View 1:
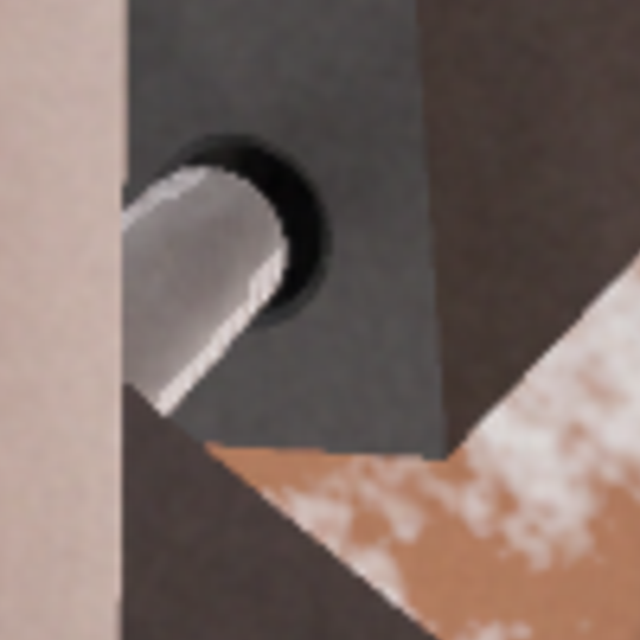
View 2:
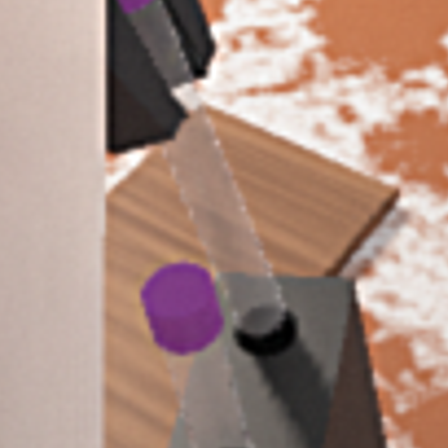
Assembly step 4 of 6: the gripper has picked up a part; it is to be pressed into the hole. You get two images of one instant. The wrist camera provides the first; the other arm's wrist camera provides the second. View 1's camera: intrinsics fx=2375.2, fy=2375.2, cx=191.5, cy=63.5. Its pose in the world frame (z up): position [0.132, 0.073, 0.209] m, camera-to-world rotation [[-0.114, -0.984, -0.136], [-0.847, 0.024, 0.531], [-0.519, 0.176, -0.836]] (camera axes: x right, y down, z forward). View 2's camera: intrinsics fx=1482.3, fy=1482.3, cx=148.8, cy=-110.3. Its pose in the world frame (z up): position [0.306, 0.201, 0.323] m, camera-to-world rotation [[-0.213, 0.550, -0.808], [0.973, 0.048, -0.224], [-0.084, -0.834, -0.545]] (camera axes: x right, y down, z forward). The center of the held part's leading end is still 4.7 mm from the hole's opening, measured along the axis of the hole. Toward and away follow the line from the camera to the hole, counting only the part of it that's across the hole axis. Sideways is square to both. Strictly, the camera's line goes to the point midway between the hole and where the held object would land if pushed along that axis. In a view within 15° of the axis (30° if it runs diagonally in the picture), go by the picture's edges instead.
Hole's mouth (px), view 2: (266, 330)
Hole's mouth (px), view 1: (236, 232)
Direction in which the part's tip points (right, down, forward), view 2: [0.33, 0.83, 0.44]
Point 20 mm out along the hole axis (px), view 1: (113, 308)
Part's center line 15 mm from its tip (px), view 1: (145, 305)
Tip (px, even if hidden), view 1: (211, 242)
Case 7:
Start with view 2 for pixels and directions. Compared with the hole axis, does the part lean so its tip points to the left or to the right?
Right
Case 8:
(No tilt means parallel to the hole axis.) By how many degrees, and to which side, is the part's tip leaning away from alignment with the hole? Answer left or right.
7 degrees, right
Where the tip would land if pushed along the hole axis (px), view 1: (237, 225)
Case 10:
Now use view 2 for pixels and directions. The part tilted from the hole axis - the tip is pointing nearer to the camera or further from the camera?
Nearer
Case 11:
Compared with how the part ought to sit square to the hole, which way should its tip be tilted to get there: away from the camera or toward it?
Away from the camera
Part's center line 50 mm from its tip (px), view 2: (187, 137)
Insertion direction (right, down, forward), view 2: [0.21, 0.84, 0.51]
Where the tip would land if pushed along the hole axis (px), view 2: (265, 332)
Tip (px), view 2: (261, 317)
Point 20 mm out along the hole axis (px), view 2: (250, 264)
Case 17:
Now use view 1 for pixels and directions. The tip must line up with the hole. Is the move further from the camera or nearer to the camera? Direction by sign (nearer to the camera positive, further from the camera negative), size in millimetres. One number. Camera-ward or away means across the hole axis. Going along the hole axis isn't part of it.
-0.3
